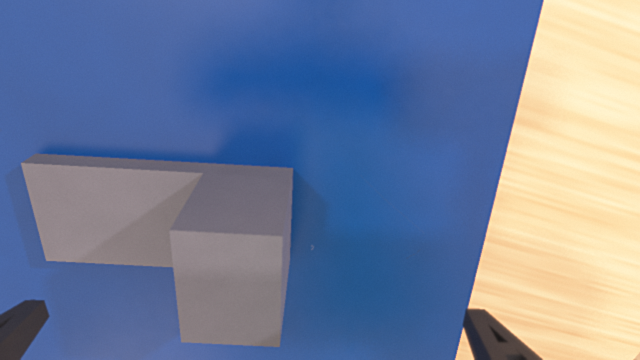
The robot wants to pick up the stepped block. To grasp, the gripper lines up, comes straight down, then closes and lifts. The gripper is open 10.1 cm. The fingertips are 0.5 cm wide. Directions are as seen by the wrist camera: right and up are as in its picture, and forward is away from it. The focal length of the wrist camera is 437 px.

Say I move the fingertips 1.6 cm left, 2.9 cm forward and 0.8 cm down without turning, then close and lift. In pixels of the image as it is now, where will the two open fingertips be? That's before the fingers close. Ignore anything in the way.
[55, 307] and [382, 313]

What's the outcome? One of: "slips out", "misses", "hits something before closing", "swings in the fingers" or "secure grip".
misses
